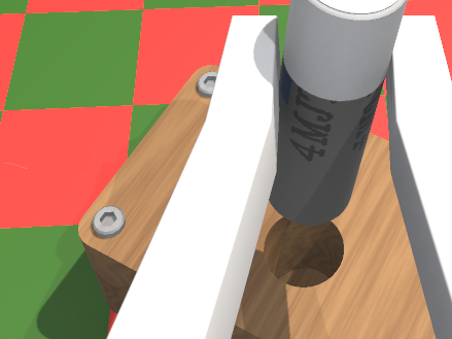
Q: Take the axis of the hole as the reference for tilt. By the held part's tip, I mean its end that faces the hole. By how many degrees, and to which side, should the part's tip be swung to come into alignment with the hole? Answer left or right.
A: 6 degrees, right
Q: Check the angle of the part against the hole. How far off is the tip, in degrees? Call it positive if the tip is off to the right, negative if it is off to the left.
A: -6°
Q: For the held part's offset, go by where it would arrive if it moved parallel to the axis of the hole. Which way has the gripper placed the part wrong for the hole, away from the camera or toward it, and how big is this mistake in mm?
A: Toward the camera, 2.9 mm.
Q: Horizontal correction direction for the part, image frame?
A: left
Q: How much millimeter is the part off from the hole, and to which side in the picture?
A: 0.8 mm to the right
